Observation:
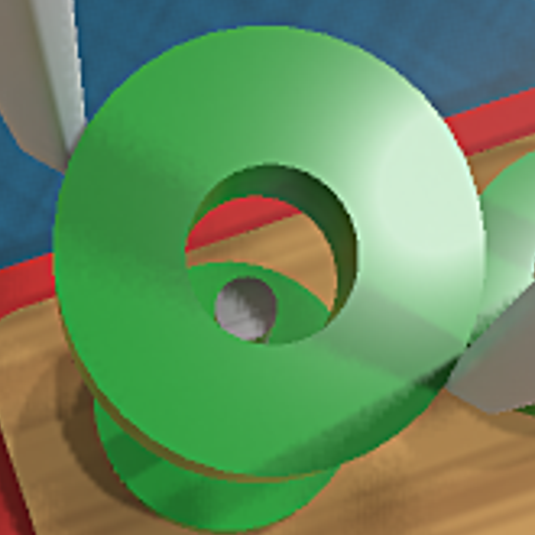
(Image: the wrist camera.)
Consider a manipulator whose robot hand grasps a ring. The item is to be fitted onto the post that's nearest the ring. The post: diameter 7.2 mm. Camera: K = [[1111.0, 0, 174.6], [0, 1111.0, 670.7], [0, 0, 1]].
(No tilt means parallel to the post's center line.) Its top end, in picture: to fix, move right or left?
left

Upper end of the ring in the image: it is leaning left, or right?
right
